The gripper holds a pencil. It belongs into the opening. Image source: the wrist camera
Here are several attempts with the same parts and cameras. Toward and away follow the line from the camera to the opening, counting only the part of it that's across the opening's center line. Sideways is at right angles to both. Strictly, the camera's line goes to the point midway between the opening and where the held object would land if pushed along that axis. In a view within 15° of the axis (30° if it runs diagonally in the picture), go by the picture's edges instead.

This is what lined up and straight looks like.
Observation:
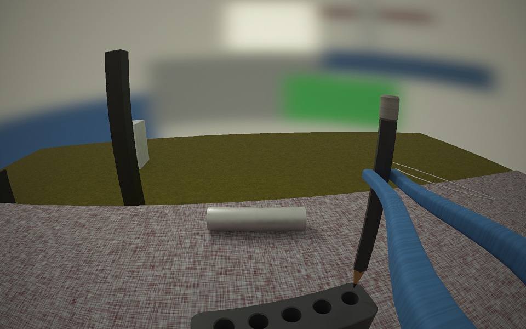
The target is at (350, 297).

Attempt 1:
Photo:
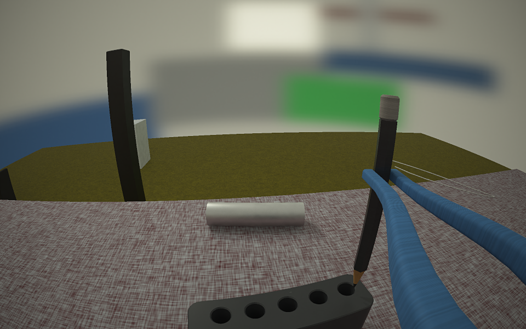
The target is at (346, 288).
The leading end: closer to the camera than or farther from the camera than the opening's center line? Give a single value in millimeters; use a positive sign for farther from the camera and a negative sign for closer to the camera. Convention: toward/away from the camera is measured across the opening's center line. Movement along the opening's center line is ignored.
-3.8

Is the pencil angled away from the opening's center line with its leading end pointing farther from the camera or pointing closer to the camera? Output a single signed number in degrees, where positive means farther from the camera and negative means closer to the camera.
0

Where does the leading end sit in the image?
(353, 287)

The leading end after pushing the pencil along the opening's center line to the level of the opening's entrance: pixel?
(351, 294)

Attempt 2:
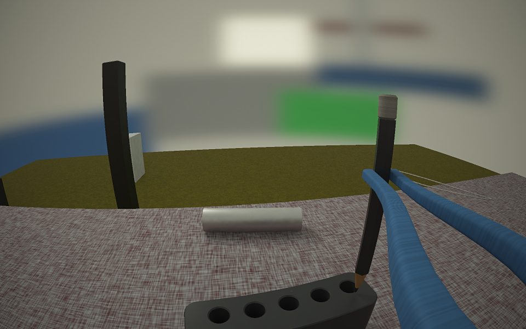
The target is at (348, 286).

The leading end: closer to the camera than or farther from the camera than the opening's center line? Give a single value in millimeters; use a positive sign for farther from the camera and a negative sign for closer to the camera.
-5.6

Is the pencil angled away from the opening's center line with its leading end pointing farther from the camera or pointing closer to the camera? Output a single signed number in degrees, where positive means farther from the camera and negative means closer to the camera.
0

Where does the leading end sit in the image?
(355, 291)

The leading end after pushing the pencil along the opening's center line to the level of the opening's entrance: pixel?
(355, 293)

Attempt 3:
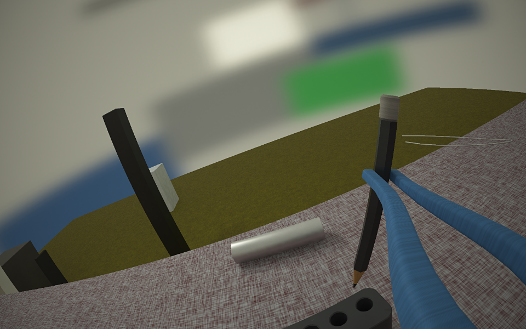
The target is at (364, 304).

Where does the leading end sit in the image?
(353, 287)

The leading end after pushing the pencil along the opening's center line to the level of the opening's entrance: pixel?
(357, 306)

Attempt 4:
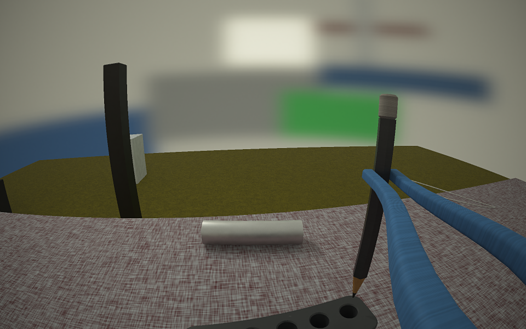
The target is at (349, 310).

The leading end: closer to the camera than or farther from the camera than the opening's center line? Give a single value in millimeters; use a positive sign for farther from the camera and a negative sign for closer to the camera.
0.0

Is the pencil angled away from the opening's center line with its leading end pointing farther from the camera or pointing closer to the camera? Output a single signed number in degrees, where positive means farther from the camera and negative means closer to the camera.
-4

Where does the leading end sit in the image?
(353, 297)

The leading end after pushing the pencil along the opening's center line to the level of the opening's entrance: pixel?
(348, 310)

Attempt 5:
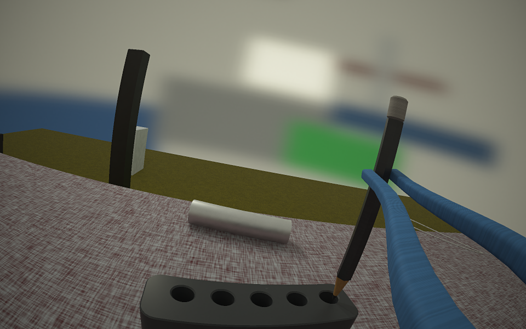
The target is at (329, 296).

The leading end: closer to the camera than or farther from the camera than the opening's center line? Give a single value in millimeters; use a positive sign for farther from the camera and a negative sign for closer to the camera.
-2.4

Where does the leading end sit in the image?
(332, 300)

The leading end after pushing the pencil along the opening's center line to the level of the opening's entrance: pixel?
(332, 300)

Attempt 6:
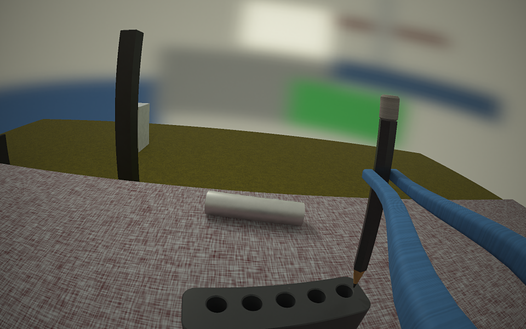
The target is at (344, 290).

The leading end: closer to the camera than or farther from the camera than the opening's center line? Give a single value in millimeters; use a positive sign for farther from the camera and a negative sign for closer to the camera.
-1.9

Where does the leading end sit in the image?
(353, 287)

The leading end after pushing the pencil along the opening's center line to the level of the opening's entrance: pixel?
(350, 294)

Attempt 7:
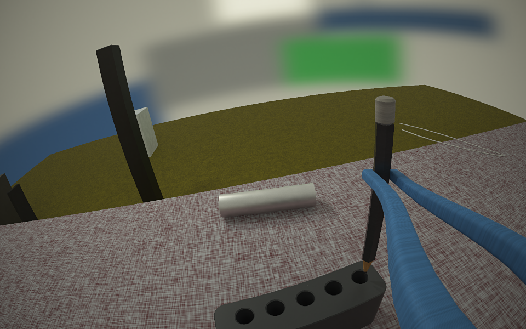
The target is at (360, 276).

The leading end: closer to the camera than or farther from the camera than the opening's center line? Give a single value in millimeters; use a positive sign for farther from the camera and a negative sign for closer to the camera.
-1.8

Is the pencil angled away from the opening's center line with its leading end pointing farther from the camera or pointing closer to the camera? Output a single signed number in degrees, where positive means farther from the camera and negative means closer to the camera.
0

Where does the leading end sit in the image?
(364, 274)

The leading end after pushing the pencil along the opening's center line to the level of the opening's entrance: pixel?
(363, 279)
